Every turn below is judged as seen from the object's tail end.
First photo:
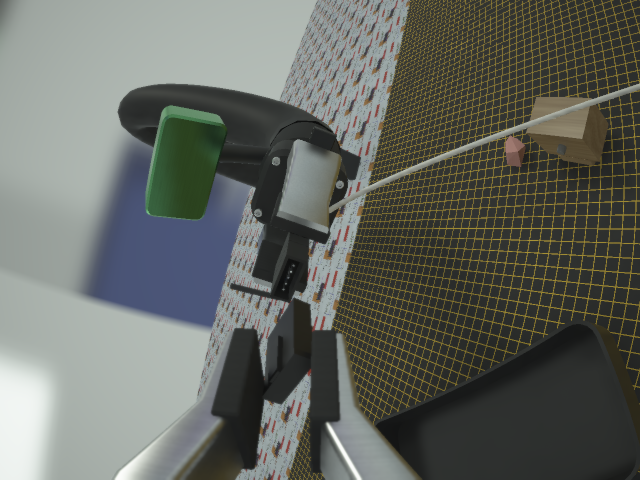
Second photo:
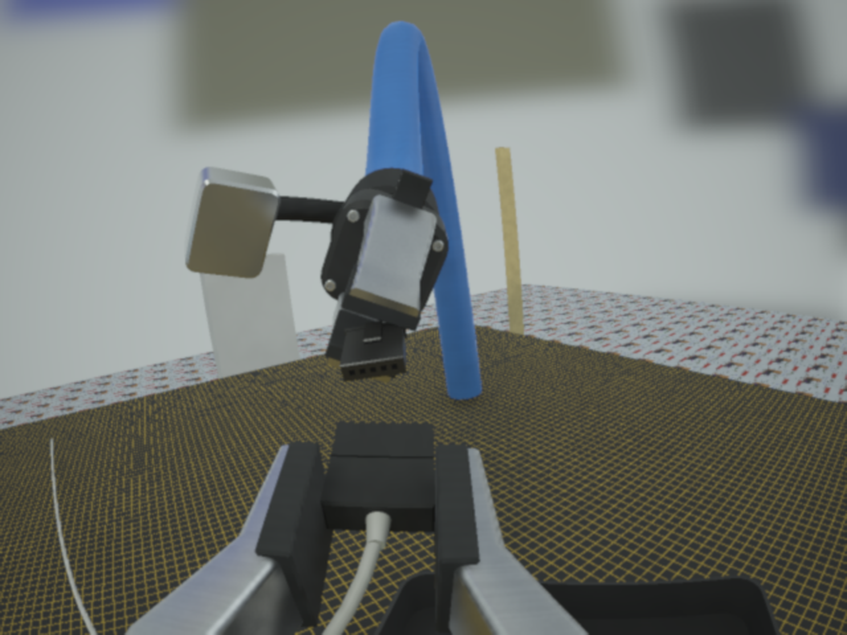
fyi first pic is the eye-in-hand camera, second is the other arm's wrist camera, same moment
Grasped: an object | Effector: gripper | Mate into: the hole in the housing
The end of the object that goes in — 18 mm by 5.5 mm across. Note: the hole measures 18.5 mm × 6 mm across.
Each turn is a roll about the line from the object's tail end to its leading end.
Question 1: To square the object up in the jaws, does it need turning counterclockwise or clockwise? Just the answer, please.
counterclockwise
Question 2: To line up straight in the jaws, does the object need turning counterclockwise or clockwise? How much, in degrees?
29 deg counterclockwise
